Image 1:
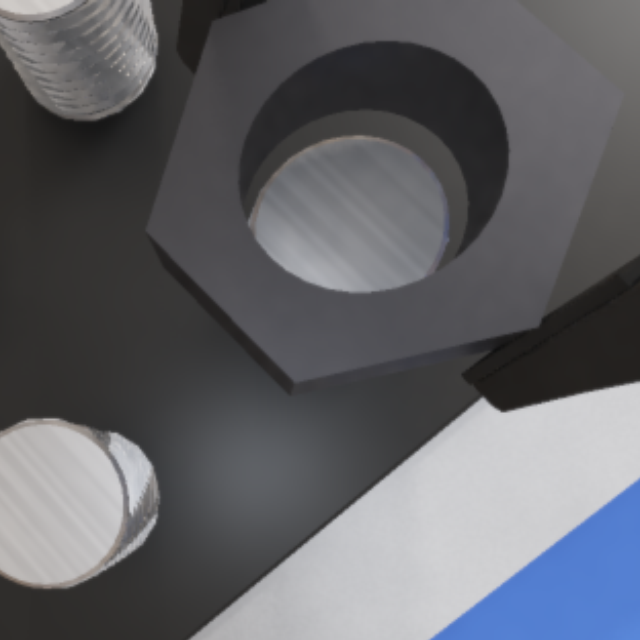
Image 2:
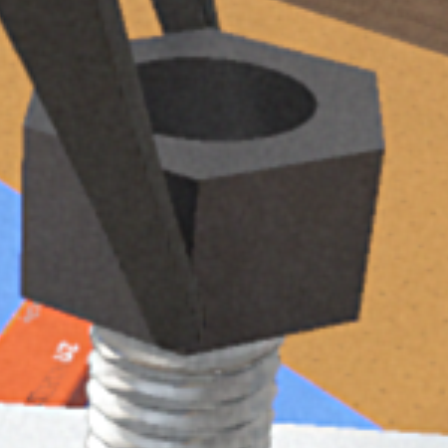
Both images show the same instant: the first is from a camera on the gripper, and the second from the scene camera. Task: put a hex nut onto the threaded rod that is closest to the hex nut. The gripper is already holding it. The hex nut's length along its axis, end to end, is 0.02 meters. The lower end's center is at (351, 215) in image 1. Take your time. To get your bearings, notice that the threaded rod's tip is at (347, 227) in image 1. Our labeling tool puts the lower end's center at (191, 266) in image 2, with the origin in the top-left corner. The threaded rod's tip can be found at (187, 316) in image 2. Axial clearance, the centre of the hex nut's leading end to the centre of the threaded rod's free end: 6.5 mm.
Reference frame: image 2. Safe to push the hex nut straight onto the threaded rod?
Yes. It's lined up and straight, so guide it straight on.
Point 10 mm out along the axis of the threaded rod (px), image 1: (354, 208)
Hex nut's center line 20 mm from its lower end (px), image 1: (368, 168)
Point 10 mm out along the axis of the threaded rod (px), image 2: (194, 238)
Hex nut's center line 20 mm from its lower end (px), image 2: (205, 100)
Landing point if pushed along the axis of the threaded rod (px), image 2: (187, 316)
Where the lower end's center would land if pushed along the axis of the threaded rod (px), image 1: (347, 227)
